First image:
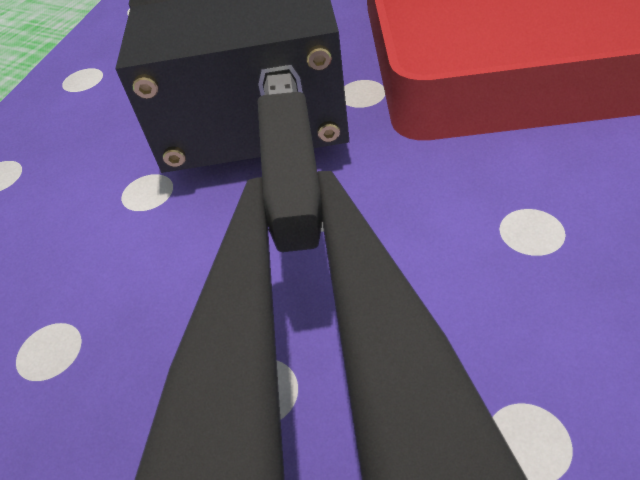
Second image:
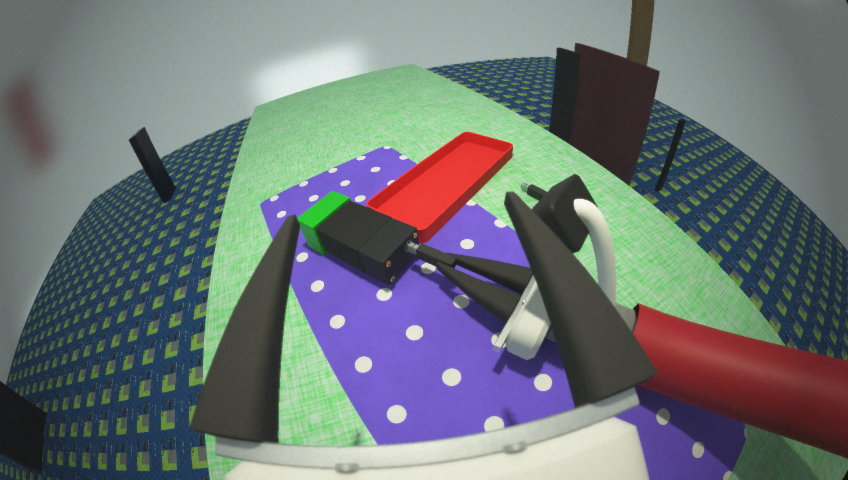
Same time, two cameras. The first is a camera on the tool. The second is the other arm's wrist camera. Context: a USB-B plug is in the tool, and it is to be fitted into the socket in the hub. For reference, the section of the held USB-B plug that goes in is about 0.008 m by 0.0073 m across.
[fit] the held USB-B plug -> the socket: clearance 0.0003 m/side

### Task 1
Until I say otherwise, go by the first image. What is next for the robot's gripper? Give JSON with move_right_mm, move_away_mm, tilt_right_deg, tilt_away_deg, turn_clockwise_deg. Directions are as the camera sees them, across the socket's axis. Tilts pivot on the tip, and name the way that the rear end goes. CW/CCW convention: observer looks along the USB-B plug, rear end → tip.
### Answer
{"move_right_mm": 0.0, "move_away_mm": 0.0, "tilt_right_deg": 0, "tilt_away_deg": 0, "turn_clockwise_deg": -4}
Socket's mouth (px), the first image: (279, 84)
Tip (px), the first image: (280, 86)
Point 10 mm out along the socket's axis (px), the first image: (282, 107)
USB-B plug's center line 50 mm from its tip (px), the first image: (296, 233)
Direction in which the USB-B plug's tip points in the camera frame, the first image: [-0.11, -0.74, 0.66]
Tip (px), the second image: (409, 246)
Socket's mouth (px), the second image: (408, 245)
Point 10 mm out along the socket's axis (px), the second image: (416, 249)
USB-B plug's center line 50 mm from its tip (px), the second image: (453, 265)
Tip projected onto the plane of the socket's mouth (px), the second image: (408, 245)
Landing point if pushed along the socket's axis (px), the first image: (279, 84)
